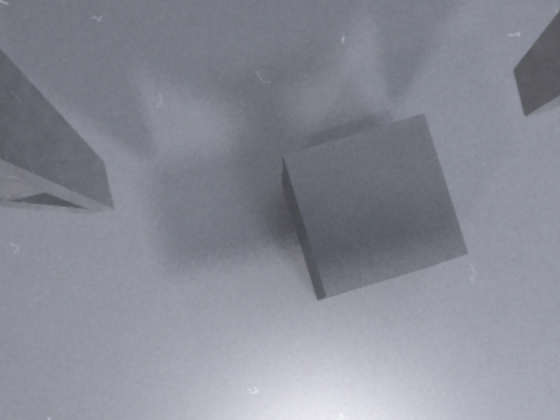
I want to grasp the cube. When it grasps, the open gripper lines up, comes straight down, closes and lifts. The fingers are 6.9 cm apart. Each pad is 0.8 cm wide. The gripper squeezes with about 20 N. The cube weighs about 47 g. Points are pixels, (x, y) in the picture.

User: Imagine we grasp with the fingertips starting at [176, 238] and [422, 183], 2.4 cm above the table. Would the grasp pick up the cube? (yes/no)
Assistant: no
